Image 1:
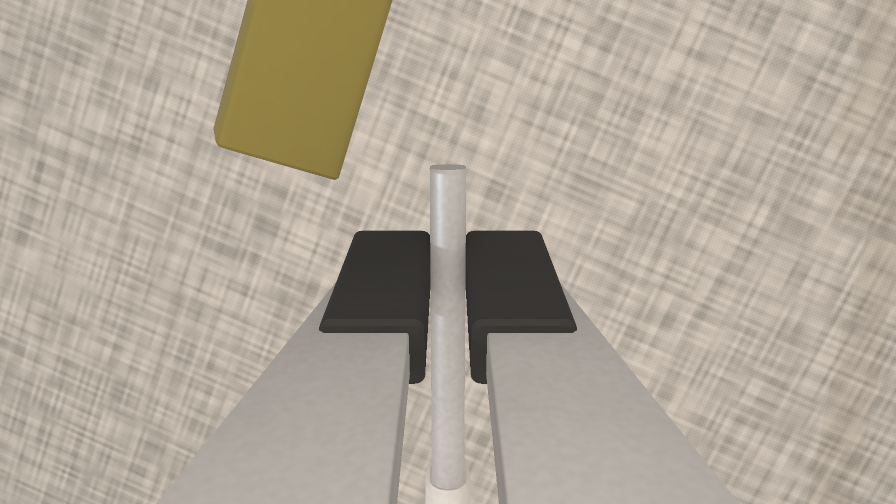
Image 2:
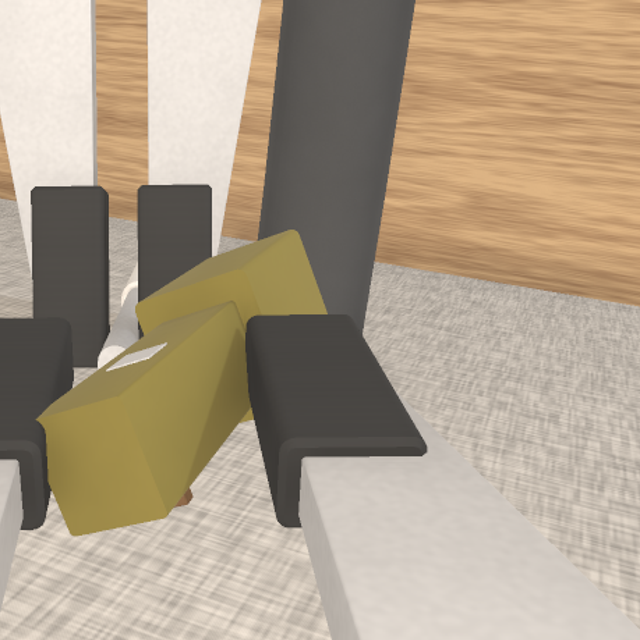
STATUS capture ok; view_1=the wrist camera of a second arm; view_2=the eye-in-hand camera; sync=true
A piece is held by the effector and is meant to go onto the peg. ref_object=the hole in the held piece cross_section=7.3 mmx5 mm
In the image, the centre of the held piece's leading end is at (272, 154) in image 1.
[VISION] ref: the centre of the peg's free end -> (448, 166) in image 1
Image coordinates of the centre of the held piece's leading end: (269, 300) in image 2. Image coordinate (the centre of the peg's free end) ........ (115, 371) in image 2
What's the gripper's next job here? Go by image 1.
Swing the piece's rear end 19 deg left, pivoting on its leading end. Turn it 21 deg clockwise, as seen from its rear end. Move the piece 20.2 mm right and 7.0 mm farther from the camera. Then guide it straight on.
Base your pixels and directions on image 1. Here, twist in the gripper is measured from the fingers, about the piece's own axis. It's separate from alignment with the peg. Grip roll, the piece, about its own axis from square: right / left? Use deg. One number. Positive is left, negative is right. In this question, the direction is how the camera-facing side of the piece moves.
-22
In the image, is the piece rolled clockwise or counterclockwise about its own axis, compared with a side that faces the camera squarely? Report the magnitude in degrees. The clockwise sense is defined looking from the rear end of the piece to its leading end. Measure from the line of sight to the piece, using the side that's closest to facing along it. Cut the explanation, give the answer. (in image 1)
Counterclockwise, 7 deg
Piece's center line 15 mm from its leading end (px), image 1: (311, 17)
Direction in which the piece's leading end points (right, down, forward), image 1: [-0.32, 0.93, 0.16]
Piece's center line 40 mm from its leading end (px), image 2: (145, 420)
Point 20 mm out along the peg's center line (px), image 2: (97, 421)
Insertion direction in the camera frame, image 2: [0.07, -0.24, 0.97]
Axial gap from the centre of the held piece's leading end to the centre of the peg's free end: 2.3 mm
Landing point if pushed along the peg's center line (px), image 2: (268, 297)
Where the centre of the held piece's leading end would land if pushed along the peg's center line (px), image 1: (273, 176)
